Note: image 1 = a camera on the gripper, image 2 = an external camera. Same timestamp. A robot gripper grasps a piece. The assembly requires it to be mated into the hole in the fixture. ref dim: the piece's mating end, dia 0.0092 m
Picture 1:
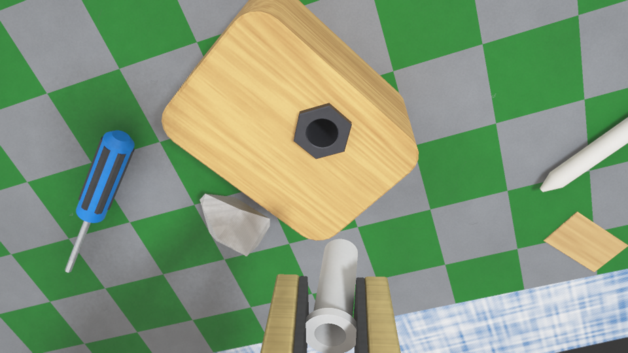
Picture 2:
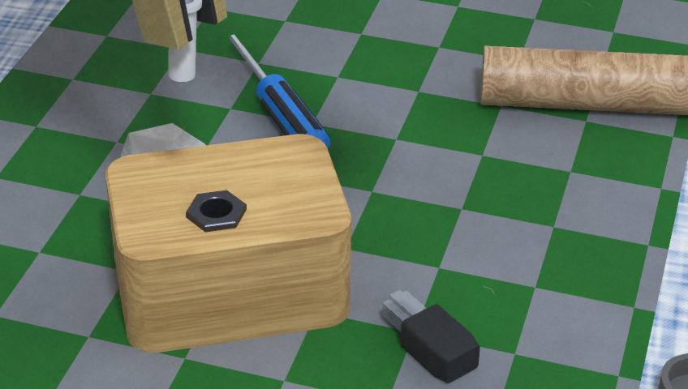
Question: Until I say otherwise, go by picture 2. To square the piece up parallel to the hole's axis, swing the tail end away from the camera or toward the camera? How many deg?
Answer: Toward, 2.9°

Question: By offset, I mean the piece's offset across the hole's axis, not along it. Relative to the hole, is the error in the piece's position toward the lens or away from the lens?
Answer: Toward the lens

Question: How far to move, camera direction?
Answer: 1.0 mm away from the camera.

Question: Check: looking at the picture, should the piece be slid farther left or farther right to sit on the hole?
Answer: Farther right

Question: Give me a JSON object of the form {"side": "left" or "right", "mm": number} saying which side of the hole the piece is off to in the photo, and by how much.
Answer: {"side": "left", "mm": 9.2}

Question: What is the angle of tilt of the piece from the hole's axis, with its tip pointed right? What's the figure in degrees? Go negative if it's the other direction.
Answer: -4.2

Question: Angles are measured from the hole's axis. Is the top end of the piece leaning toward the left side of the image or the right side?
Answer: Right side
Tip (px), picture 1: (340, 252)
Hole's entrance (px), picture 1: (322, 133)
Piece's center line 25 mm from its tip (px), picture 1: (332, 321)
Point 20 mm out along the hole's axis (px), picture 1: (320, 160)
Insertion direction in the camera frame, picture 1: [0.04, -0.52, 0.85]
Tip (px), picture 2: (181, 74)
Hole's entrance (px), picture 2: (216, 207)
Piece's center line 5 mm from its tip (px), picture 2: (182, 62)
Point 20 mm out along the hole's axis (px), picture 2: (213, 164)
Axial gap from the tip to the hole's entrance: 59.7 mm
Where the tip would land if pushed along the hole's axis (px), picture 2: (191, 210)
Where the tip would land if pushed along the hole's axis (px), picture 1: (340, 149)
